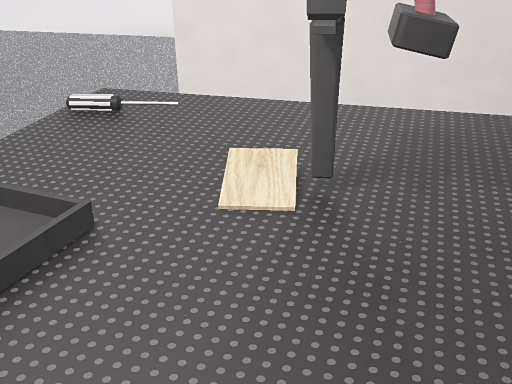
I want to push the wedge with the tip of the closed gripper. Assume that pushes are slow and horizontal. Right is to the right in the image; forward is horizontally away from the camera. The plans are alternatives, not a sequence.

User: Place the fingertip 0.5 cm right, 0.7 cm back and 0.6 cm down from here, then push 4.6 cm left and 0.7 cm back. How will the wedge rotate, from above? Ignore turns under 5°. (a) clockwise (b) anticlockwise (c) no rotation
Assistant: a

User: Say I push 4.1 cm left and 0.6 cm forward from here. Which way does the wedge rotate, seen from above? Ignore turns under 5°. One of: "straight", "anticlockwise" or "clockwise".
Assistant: straight

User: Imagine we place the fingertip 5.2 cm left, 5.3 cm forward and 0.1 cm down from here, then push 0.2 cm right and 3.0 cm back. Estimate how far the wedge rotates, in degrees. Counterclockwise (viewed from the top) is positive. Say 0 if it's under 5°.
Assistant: 0

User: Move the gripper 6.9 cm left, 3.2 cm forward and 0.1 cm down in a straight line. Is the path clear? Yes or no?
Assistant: No

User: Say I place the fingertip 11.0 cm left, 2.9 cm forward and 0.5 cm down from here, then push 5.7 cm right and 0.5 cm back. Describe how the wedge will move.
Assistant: It slides, and turns clockwise by about 25° (seen from above).

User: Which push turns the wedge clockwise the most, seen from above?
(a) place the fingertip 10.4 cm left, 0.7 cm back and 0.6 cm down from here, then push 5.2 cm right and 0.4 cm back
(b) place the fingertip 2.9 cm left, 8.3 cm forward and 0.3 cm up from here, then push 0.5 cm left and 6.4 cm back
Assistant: (b)

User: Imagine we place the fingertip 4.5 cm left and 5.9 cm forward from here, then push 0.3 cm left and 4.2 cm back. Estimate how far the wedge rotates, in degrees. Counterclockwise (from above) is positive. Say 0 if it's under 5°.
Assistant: 0
